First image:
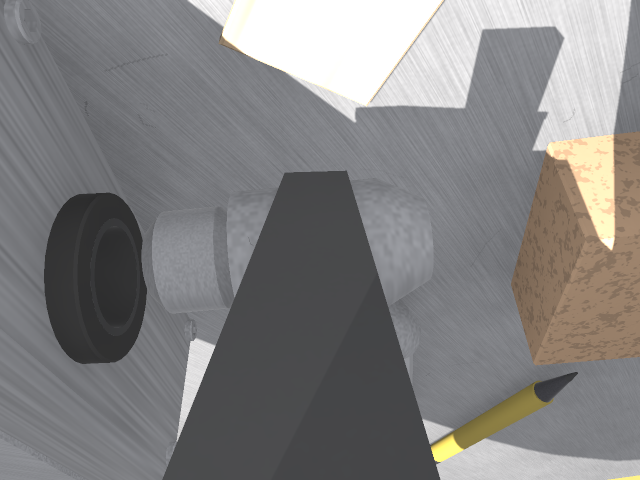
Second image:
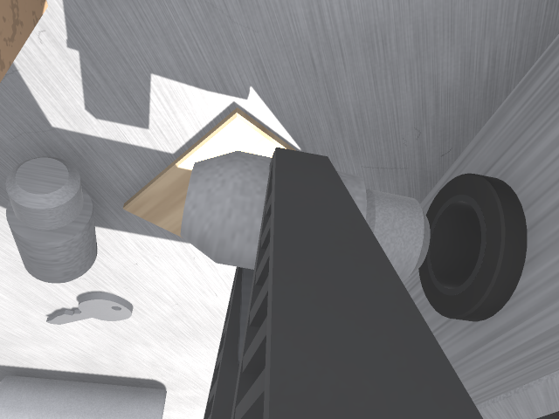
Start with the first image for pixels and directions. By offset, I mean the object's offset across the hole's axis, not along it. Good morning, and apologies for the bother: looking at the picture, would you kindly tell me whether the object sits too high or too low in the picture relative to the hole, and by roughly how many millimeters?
Too high, by 1.8 mm
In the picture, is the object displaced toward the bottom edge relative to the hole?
No
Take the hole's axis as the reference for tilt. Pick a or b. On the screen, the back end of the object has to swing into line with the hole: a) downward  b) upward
a
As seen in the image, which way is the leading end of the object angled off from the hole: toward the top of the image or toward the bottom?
bottom
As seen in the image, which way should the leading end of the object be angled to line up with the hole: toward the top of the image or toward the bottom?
top
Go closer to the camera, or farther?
Farther.
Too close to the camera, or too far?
Too close.
